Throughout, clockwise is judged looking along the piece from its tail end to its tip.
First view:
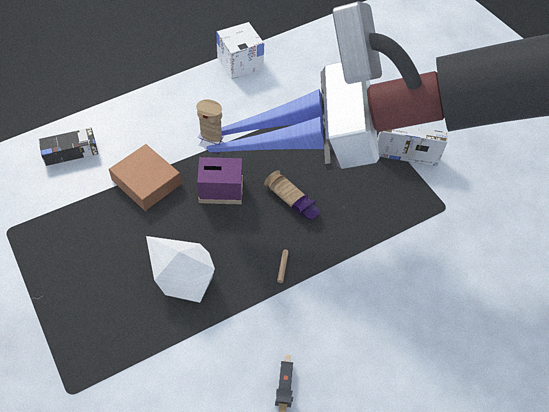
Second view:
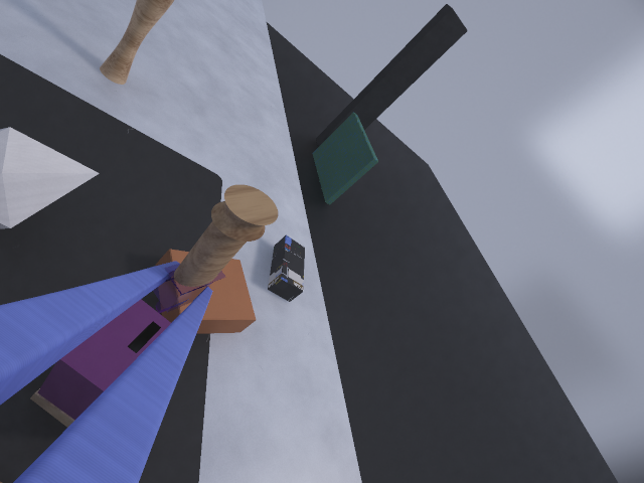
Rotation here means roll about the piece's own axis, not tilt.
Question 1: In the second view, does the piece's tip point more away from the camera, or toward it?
away
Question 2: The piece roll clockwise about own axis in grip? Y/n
yes
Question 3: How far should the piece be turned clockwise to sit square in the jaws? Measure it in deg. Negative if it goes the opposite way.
-20.2
